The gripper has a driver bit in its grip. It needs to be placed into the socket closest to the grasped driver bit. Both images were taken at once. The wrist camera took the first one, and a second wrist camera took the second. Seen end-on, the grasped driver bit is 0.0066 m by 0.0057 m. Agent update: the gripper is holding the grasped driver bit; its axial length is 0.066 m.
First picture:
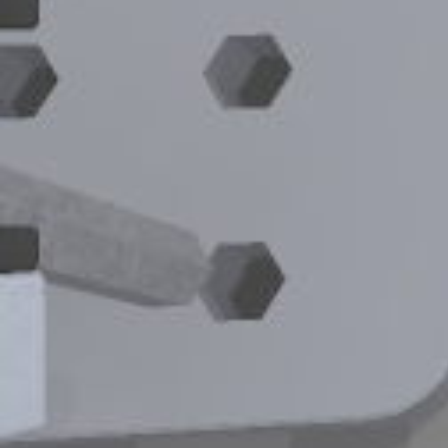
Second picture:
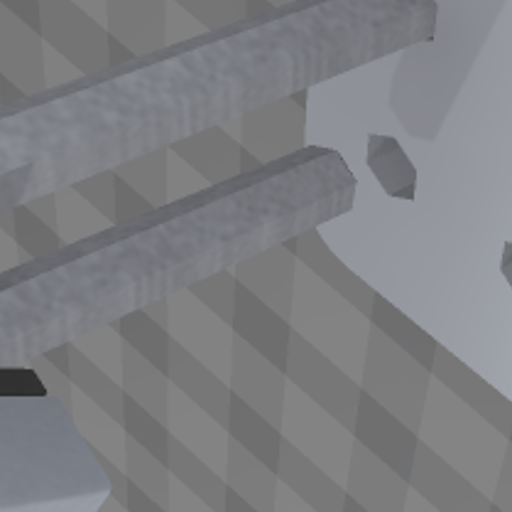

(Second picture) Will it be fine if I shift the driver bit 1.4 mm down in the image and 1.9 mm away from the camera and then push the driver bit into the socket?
No. Turn the driver bit 3° counterclockwise, as seen from its tail end. Then make that move, and slide it straight in.
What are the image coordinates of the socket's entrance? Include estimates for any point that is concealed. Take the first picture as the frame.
(239, 281)
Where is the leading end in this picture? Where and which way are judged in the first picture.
(172, 270)
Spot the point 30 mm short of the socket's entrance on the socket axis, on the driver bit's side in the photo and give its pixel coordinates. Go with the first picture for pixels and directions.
(56, 219)
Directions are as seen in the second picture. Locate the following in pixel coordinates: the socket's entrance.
(391, 167)
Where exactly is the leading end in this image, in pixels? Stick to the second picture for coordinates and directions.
(335, 175)
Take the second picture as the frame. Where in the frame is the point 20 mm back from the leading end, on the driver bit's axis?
(138, 262)
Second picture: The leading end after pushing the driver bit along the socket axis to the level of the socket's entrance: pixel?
(393, 148)
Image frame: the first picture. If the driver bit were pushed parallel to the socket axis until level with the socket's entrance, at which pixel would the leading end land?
(209, 282)
